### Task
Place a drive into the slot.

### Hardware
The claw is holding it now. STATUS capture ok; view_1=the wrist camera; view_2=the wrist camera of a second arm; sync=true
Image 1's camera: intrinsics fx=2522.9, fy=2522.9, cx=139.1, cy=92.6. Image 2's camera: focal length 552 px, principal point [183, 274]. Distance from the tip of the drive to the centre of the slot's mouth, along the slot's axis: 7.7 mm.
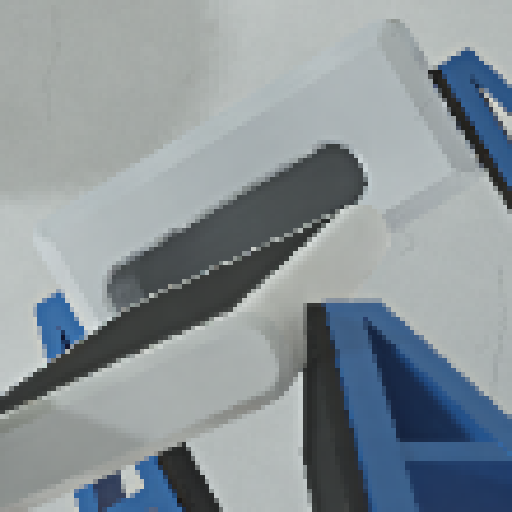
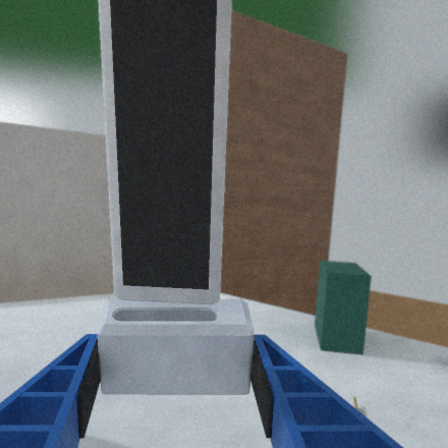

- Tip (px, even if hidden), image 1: [254, 282]
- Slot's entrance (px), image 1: [235, 236]
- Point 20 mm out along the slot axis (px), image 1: [209, 255]
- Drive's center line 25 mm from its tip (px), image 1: [221, 311]
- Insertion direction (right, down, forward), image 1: [0.16, -0.03, 0.99]
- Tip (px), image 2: [167, 298]
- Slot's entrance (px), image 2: [165, 314]
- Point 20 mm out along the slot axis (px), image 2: [165, 250]
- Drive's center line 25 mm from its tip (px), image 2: [166, 212]
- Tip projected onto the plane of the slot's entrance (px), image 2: [167, 322]
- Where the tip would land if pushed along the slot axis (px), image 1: [263, 274]

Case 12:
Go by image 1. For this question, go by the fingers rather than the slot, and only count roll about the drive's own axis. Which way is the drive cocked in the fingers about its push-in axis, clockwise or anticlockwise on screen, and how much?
anticlockwise, 24.7°

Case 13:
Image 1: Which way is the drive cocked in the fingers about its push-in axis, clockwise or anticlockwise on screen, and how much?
anticlockwise, 24.7°

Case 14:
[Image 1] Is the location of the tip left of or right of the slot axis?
Right

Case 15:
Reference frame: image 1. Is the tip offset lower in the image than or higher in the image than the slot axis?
Lower

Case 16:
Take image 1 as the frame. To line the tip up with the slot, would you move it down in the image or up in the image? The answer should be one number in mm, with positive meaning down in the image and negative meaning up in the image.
-3.8

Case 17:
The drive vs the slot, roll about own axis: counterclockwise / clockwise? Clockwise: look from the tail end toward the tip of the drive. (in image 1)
Clockwise

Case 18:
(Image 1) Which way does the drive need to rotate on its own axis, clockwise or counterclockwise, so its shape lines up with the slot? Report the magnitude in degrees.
6.0° counterclockwise

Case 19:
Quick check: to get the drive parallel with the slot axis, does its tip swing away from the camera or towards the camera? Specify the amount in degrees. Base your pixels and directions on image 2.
0.2° away

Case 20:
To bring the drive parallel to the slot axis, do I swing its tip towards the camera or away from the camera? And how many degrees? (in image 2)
0.2° away
